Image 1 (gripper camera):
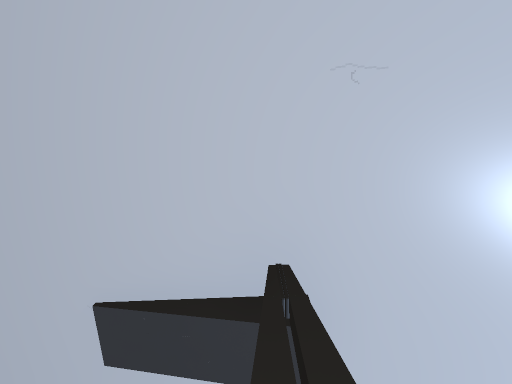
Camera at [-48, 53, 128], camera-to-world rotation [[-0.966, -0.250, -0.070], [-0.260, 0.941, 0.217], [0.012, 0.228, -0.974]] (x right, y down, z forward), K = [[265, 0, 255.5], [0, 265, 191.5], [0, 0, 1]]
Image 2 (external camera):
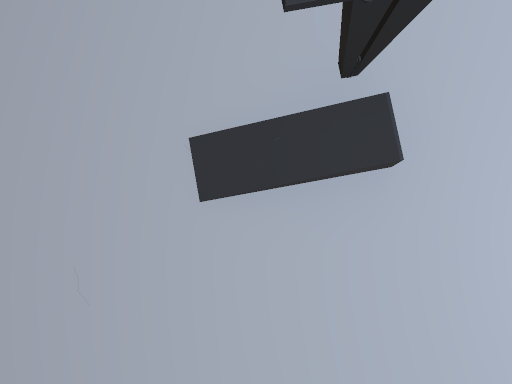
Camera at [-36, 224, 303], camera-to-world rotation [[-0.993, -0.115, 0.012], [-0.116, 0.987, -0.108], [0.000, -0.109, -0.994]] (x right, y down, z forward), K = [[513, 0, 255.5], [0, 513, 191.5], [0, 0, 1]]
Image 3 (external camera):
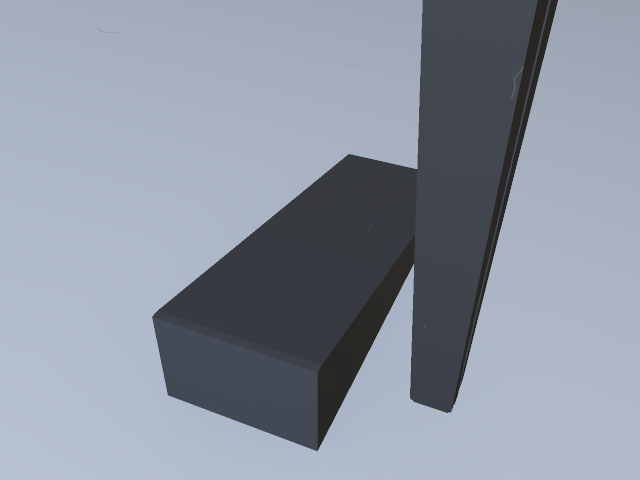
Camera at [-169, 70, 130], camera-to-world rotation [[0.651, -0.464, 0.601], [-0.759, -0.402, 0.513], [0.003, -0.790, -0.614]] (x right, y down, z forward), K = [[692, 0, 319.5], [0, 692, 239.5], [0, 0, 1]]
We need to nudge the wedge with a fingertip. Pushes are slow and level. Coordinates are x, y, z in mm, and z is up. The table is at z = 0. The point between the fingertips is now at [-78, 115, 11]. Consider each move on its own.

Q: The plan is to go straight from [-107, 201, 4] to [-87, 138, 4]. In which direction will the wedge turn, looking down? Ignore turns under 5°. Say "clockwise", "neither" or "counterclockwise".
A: counterclockwise

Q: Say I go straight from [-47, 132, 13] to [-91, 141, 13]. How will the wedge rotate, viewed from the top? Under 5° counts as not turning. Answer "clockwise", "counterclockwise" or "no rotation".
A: clockwise

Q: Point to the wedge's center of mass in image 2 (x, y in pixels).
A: [317, 145]
